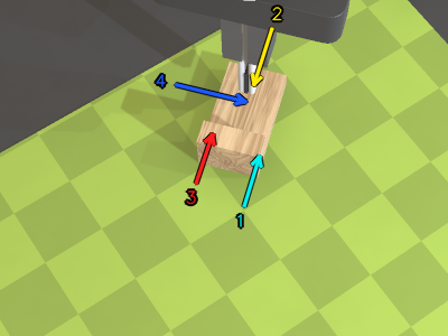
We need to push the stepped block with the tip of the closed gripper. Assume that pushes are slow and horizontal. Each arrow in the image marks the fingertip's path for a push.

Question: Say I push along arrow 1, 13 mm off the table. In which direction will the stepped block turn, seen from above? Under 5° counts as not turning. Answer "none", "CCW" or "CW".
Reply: CCW
